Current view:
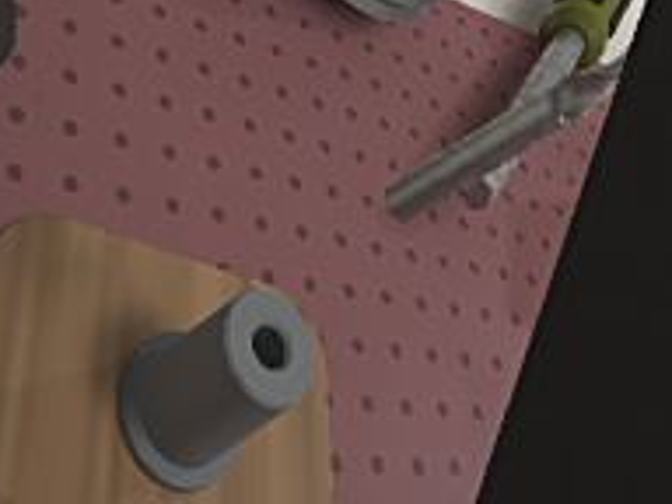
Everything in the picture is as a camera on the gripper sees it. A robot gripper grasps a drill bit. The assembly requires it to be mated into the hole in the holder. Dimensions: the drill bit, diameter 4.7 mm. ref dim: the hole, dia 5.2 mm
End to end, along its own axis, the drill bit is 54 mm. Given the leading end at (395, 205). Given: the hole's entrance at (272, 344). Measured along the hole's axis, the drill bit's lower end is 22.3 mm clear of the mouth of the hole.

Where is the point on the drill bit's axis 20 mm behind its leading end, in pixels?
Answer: (532, 121)

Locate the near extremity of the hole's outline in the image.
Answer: (258, 354)

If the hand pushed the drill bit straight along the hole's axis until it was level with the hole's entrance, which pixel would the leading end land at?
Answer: (258, 305)

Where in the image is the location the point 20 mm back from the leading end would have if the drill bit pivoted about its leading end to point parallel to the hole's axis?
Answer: (526, 110)

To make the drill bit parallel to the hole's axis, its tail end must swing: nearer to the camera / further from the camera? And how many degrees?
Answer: 0°

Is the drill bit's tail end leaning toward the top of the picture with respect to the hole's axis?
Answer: no

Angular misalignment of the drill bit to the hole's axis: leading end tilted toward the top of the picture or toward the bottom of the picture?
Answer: up

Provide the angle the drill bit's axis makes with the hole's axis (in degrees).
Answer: 4
